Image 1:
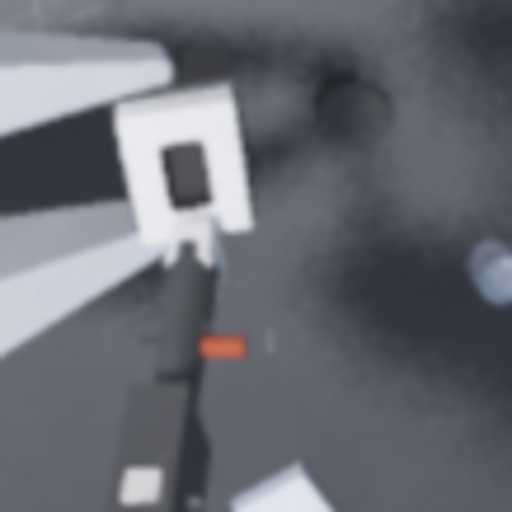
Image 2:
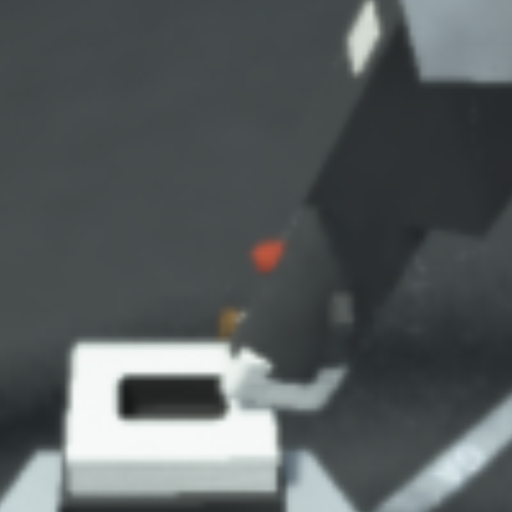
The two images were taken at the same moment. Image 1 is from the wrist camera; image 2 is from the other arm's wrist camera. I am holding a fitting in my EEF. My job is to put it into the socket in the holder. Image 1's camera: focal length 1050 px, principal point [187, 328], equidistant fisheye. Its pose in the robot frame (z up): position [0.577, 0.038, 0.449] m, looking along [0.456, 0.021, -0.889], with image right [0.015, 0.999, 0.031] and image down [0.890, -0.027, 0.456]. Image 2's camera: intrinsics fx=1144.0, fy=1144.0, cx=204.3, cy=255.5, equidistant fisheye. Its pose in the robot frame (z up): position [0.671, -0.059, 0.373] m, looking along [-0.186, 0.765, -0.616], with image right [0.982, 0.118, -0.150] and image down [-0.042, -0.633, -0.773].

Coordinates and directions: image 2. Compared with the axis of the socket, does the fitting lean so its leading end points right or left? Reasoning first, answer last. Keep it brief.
Leading end at [270, 380]
50 mm back along its center line: [434, 112]
If it were straight, that would be at [293, 31]
The difference has a component of 134.9 px right
At about 9.87 px/mm, that's 134.9 / 9.87 = 13.7 mm
Its back end leans asin(13.7 / 50) = 16° that way, so its leading end points left
Final answer: left
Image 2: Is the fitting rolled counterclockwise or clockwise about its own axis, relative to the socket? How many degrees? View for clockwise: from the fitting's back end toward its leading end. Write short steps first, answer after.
Across its leading end, its midline runs from [223, 374] to [317, 387]
Matched to the socket, that would run from [223, 373] to [317, 388]
So it's rolled about 2° counterclockwise
Final answer: 2° counterclockwise
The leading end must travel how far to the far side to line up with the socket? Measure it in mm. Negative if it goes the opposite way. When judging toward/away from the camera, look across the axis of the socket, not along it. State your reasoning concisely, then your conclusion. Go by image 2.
Image 2: leading end at [270, 380], socket at [172, 396]
Image 1: leading end at [199, 242], socket at [186, 176]
Let g be the gap along the axis, d the offset away from image 2's camera, and s the offset to the right in image 2
s ≈ 12.8 mm
In image 2 it looks 1.9 mm out along the axis: 0.71 g + 0.71 d - 0.04 s = 1.9
In image 1 it looks 0.8 mm across the axis (right is positive): 1.0 d - 0.02 s = 0.8
Solving: g = 2.3 mm, d = 1.1 mm
Final answer: -1.1
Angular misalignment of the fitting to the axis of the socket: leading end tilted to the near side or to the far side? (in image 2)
far side
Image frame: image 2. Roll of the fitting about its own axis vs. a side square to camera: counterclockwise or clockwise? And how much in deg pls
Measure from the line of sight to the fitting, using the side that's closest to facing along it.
30° counterclockwise
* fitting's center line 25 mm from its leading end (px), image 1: [182, 350]
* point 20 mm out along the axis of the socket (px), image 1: [193, 233]
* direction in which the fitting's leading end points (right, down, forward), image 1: [0.12, -0.80, 0.59]
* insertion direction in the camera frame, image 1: [-0.06, -0.59, 0.80]
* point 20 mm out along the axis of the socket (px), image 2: [171, 277]
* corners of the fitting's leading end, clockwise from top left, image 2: [222, 350], [315, 363], [319, 411], [224, 399]
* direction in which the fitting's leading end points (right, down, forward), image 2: [-0.28, 0.60, 0.75]
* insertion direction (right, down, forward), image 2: [-0.01, 0.79, 0.62]
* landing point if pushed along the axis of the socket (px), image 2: [270, 394]
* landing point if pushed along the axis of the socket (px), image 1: [198, 235]
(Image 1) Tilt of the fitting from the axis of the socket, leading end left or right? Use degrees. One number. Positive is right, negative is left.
12
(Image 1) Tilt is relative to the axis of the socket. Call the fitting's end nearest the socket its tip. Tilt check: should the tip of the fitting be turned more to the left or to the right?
left
